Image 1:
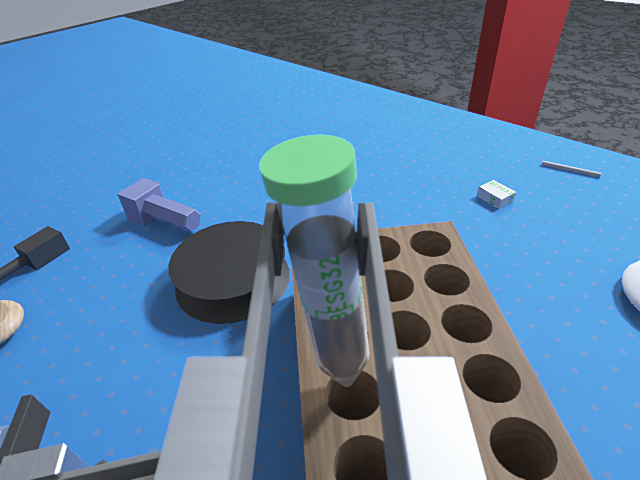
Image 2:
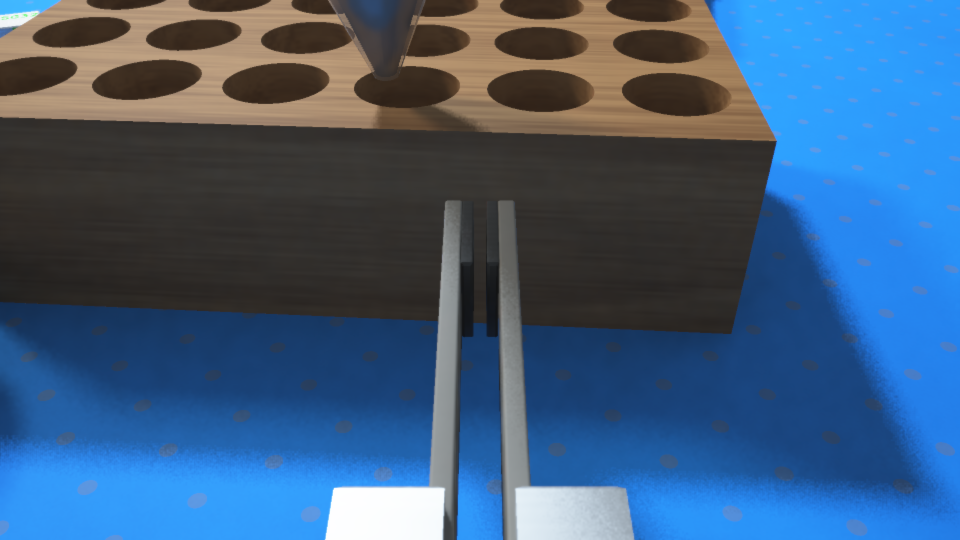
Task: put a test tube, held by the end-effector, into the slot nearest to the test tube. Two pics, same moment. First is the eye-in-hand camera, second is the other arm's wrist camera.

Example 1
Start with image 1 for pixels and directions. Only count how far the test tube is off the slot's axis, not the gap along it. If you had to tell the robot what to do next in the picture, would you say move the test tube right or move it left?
I'd say move it right.
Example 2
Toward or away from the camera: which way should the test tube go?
Toward the camera
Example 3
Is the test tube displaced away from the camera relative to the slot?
Yes
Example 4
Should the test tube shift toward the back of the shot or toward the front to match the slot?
Toward the front
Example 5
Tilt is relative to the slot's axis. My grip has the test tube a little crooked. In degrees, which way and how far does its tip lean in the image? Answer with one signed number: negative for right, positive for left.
-5°
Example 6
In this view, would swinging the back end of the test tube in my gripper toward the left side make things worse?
Yes
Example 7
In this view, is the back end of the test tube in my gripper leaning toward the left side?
Yes
